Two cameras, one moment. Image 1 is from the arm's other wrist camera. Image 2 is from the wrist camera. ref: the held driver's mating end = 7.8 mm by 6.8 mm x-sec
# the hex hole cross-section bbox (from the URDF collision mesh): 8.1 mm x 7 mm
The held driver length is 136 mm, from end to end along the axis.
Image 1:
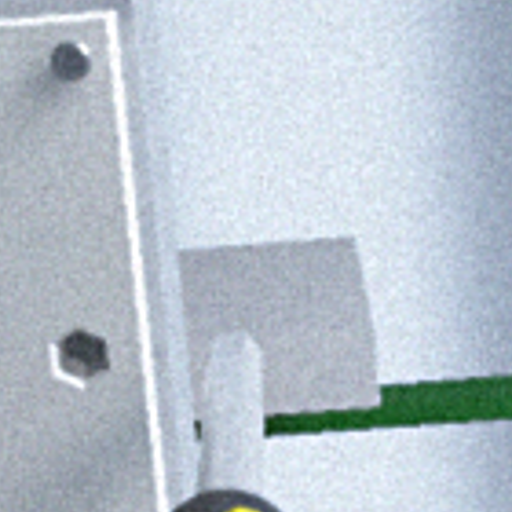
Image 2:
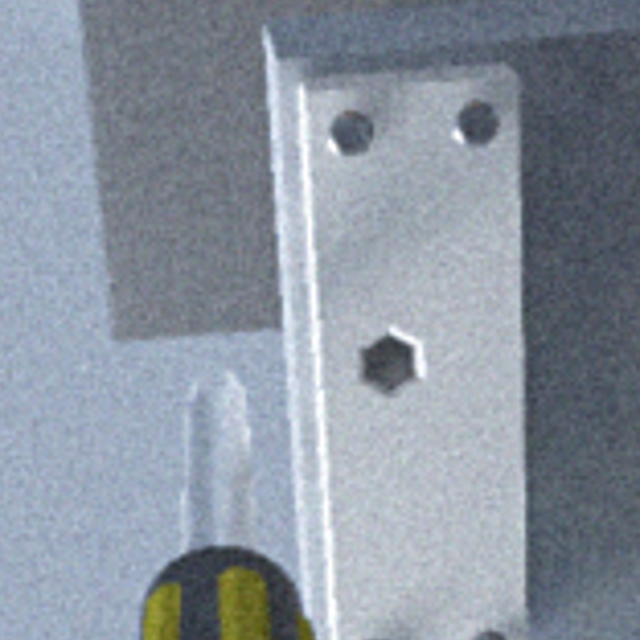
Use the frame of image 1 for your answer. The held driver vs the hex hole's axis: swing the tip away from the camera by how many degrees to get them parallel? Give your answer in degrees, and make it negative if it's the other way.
1
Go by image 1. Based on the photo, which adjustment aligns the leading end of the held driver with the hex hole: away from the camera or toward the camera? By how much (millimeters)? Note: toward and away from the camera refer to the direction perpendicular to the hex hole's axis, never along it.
7.5 mm away
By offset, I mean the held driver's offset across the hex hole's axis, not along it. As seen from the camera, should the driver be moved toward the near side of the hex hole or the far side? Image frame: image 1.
far
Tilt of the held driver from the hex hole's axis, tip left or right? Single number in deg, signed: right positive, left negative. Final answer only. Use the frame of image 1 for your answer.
-1
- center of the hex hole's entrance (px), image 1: (79, 357)
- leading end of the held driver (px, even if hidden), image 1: (234, 353)
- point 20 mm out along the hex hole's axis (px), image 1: (64, 398)
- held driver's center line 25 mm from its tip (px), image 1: (232, 410)
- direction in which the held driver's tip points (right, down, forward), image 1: [0.00, -0.35, 0.94]
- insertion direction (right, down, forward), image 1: [0.00, -0.33, 0.94]
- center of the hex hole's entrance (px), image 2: (391, 363)
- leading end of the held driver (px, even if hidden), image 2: (216, 393)
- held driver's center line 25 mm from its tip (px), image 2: (217, 457)
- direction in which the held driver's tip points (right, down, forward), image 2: [0.00, -0.35, 0.94]
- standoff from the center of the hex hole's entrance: 5.6 mm
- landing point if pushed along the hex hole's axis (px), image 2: (215, 380)
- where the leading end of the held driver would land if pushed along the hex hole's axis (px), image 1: (235, 343)
